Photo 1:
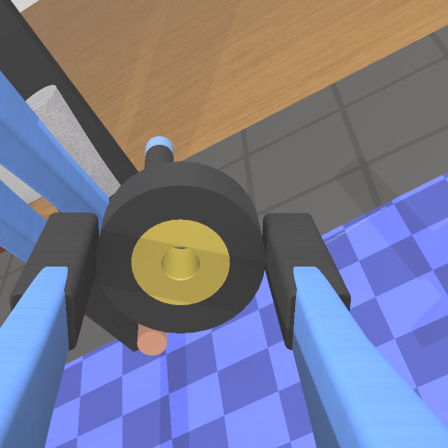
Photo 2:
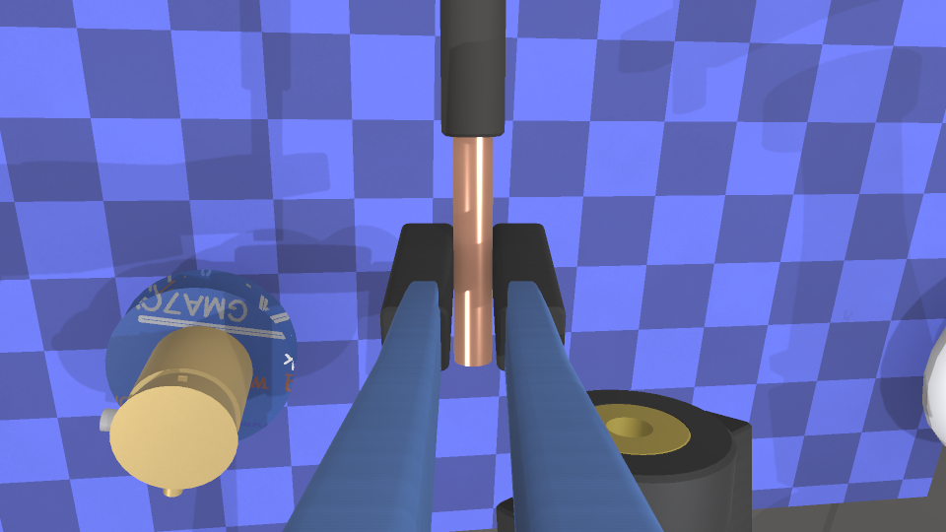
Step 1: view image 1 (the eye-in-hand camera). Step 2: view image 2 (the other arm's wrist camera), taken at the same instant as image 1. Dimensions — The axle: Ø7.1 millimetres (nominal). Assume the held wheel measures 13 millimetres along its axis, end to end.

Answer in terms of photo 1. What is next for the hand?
Move the held wheel 6 mm left and 32 mm farther from the camera. Then push it straight on.
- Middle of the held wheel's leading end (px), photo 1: (181, 233)
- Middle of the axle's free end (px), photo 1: (152, 343)
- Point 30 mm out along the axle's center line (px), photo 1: (148, 433)
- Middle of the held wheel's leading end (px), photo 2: (629, 427)
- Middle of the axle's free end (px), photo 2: (472, 359)
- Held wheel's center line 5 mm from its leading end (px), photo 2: (627, 455)
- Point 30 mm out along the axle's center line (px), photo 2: (472, 501)
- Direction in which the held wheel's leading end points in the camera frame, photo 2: [0.01, -0.97, -0.23]
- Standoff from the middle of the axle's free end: 4 mm
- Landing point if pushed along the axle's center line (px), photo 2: (630, 405)
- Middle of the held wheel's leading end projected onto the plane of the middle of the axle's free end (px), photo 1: (180, 225)
